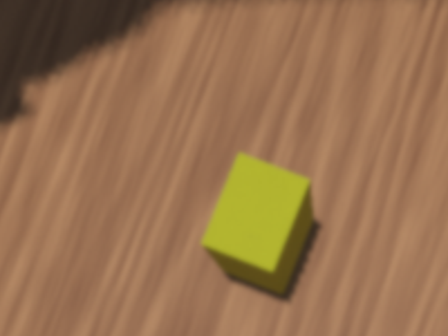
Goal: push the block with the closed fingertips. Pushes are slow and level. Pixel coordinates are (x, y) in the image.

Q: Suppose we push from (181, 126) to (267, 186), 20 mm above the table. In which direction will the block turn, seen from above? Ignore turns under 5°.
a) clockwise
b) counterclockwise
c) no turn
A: a

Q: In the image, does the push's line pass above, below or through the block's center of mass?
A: Above it

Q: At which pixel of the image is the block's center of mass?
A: (262, 229)
